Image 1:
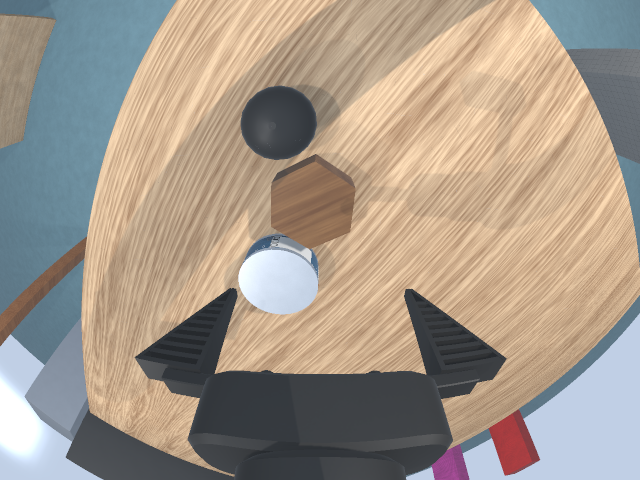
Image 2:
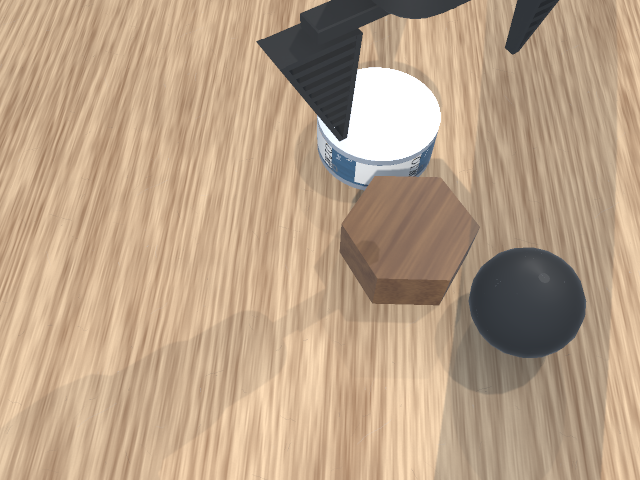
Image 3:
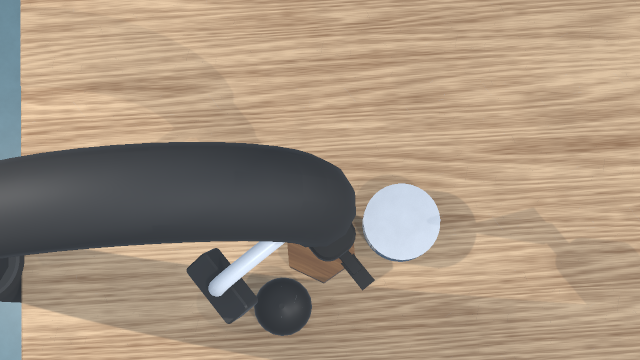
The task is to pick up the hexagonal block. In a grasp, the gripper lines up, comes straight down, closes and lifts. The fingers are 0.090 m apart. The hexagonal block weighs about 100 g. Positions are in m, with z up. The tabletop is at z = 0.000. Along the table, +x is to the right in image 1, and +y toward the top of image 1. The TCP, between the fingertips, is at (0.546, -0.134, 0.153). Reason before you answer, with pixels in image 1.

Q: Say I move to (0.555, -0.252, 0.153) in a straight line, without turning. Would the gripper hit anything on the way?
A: Path of the gripper's tip: (320, 294) to (332, 404)
Height above the table: 0.153 m to 0.153 m
Nothing is in the way.
Answer: No
